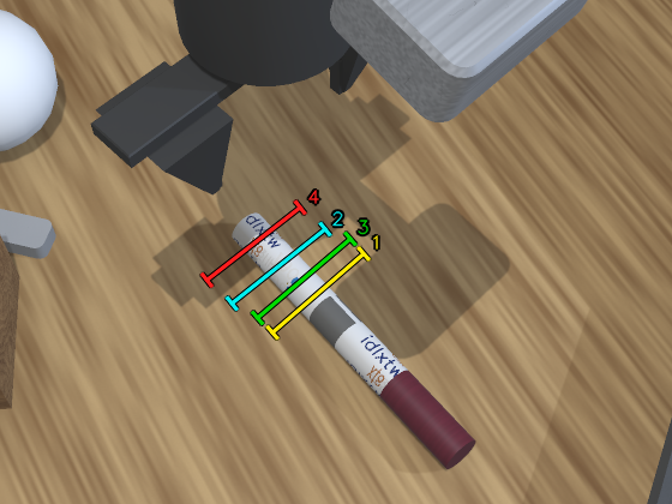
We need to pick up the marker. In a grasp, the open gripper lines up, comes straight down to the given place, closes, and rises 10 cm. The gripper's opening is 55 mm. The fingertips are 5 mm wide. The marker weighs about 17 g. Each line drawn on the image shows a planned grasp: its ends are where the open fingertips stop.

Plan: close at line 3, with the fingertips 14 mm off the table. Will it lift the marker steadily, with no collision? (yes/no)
no
